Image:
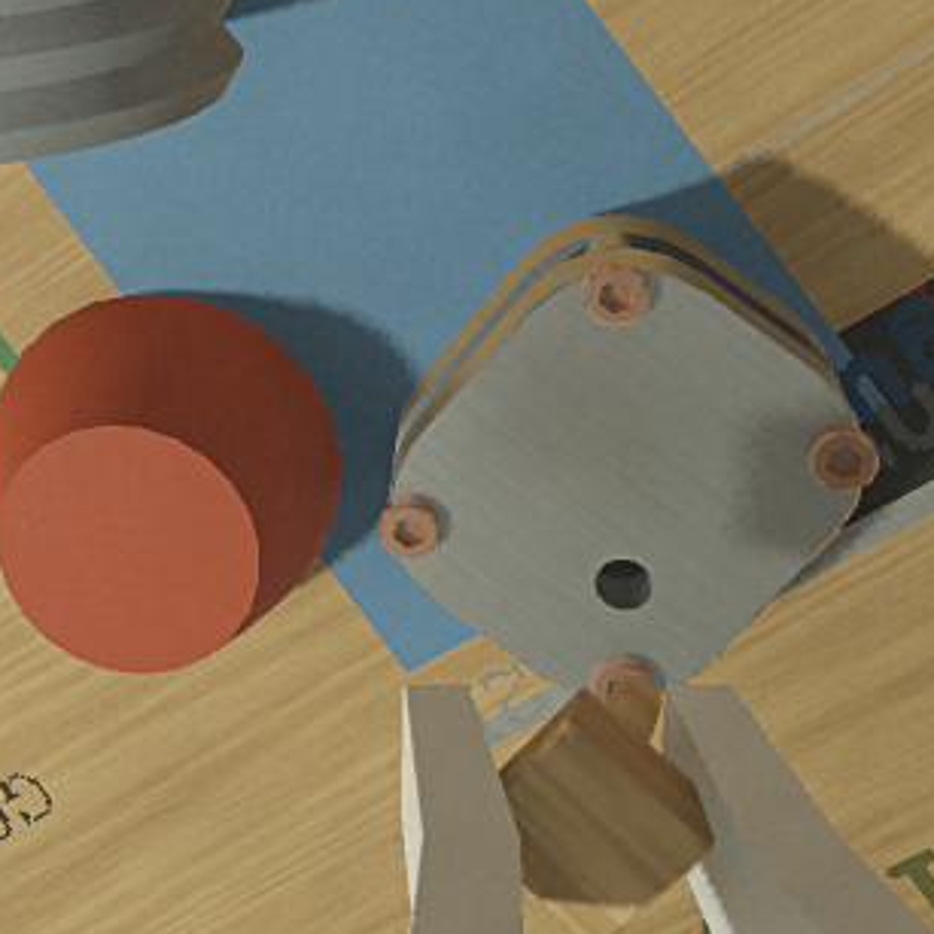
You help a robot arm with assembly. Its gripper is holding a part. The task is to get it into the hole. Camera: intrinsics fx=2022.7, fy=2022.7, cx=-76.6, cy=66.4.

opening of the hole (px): [623, 584]
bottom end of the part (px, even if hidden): [637, 696]
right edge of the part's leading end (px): [656, 697]
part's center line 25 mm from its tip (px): [591, 815]
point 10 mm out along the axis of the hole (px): [629, 627]
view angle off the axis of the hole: 26°
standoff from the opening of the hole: 25 mm
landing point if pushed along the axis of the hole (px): [623, 581]
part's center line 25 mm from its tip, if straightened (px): [655, 841]

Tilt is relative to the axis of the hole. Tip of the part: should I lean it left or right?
Left.

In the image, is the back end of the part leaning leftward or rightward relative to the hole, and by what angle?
Leftward, 12°

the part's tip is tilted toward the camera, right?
no

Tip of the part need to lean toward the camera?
Yes
